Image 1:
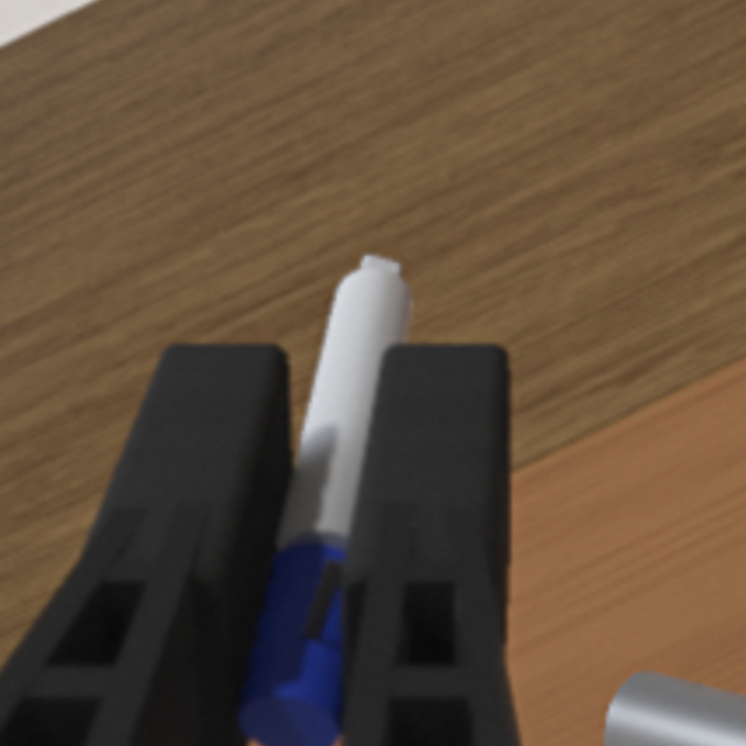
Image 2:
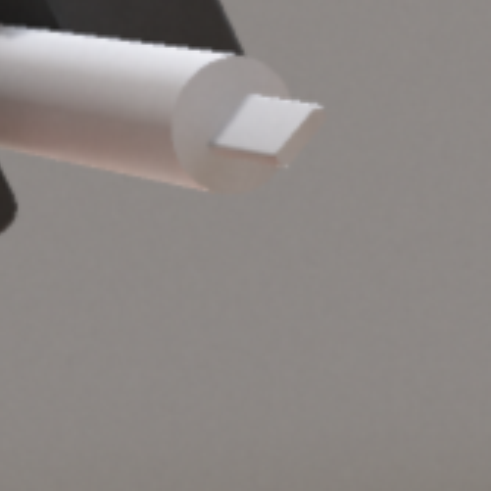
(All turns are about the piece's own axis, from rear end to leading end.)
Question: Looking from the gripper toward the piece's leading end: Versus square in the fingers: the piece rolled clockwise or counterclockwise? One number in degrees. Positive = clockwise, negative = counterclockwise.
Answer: 18
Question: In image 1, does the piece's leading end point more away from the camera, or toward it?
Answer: Away
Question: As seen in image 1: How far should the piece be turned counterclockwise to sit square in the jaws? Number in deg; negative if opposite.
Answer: 18
